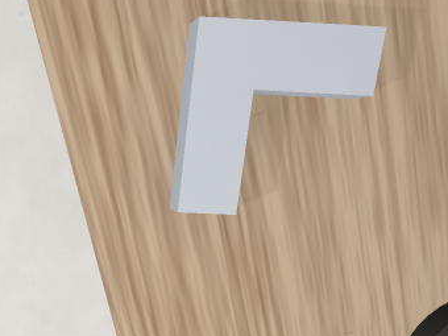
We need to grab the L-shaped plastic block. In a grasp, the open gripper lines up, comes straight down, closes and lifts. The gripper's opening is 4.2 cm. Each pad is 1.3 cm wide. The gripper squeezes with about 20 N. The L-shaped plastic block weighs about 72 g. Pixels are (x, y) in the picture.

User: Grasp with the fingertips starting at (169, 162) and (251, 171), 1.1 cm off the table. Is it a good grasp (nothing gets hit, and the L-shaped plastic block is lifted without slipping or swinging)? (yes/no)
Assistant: yes
